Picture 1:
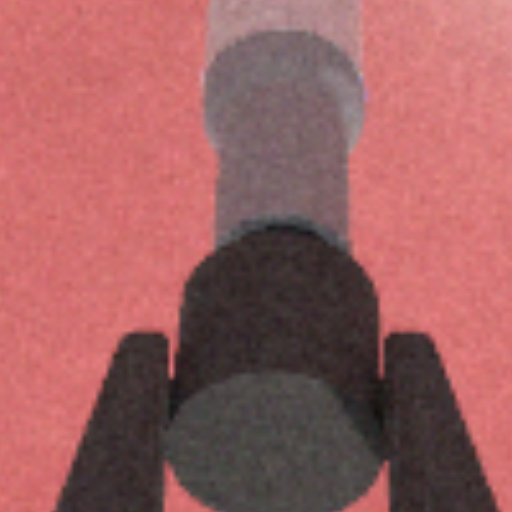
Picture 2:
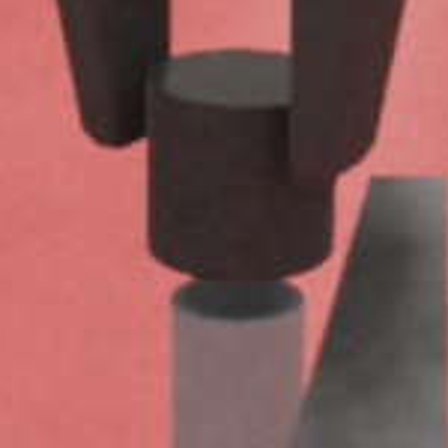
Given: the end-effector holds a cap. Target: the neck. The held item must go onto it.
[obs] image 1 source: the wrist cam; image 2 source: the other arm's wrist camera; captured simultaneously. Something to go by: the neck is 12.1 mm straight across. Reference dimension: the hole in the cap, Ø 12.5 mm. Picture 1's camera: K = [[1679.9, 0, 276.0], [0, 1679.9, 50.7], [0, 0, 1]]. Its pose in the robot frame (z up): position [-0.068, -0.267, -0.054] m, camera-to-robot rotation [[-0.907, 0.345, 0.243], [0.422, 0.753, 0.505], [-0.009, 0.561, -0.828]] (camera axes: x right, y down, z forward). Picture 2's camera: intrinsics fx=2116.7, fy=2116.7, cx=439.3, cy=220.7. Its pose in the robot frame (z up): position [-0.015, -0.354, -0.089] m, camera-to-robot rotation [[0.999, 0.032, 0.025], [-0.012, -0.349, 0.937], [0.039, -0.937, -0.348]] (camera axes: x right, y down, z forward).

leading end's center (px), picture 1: (280, 307)
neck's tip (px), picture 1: (281, 268)
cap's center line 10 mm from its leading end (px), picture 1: (277, 395)
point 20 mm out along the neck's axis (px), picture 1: (280, 447)
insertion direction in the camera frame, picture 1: [0.01, -0.56, 0.83]
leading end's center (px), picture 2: (240, 247)
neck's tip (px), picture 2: (238, 296)
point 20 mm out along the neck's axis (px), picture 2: (239, 79)
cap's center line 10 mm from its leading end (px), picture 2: (242, 140)
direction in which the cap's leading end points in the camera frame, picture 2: [-0.05, 0.93, 0.36]
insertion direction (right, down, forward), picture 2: [-0.04, 0.94, 0.35]
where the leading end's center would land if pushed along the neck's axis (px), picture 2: (240, 295)
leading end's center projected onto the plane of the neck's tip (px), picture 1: (280, 270)

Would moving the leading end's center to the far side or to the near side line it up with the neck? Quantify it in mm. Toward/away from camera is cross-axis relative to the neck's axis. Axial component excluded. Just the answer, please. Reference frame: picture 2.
0.1 mm to the near side
